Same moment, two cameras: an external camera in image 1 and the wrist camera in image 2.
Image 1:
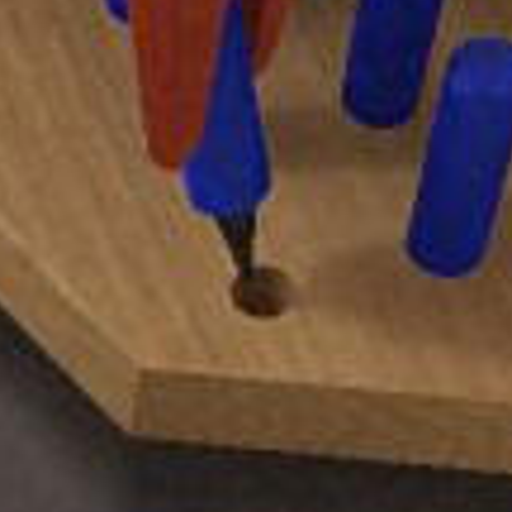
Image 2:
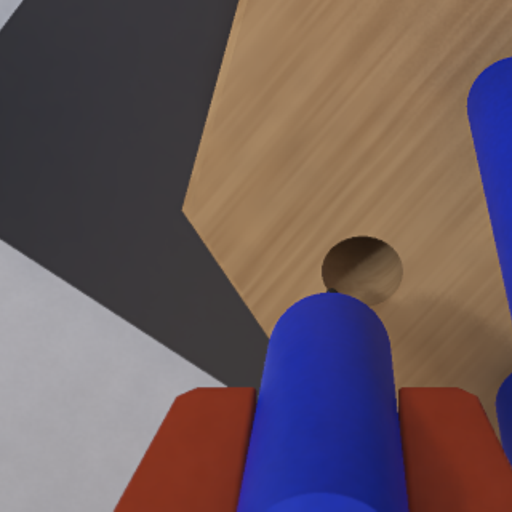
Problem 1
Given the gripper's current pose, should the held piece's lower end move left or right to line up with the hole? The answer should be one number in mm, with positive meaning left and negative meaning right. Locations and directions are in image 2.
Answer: -3

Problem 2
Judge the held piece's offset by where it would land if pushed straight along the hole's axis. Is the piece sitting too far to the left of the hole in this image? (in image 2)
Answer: Yes

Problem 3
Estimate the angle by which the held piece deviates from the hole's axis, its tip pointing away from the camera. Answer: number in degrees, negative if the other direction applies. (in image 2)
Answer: 18

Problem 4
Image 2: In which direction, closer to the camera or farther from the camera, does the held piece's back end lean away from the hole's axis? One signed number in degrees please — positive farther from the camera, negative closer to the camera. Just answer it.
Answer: -18

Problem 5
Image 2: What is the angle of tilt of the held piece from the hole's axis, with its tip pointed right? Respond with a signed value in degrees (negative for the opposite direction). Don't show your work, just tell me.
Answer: 0

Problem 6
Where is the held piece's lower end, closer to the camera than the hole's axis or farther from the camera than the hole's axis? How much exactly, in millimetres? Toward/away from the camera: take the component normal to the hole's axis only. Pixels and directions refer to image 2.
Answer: 1 mm closer

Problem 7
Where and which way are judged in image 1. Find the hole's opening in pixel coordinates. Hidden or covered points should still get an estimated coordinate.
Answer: [263, 292]

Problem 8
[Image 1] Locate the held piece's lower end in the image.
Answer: [248, 279]

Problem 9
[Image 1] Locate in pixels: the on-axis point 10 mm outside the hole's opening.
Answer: [270, 248]

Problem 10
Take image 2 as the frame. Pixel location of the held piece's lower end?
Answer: [331, 294]

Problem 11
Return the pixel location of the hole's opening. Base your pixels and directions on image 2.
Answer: [362, 271]

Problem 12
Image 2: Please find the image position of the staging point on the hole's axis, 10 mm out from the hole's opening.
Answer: [362, 327]

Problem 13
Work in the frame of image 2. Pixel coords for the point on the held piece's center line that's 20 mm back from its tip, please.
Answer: [329, 365]

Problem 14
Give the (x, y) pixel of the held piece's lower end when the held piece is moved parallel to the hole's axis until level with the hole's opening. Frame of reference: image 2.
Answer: [332, 263]

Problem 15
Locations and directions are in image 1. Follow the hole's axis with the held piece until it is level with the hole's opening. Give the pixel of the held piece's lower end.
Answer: [243, 304]

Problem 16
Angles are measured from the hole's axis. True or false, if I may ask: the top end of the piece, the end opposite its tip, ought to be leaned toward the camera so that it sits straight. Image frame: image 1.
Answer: True

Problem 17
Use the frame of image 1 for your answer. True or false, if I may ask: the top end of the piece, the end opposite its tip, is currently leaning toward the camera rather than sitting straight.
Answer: False
